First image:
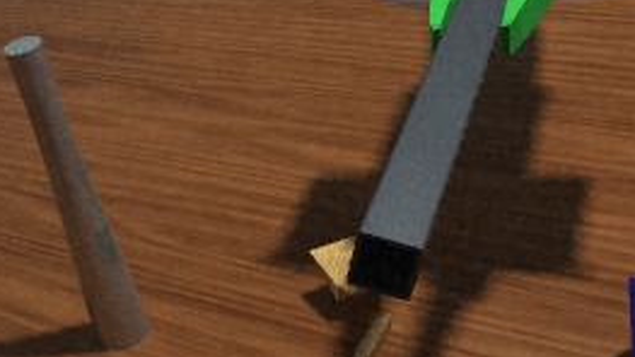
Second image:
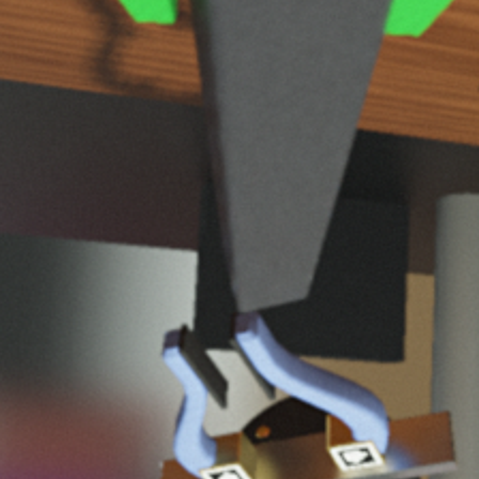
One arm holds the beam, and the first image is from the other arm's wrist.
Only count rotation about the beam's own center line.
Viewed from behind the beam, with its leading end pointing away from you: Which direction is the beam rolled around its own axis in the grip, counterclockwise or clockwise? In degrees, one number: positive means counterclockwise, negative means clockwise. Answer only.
17

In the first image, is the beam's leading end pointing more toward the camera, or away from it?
toward
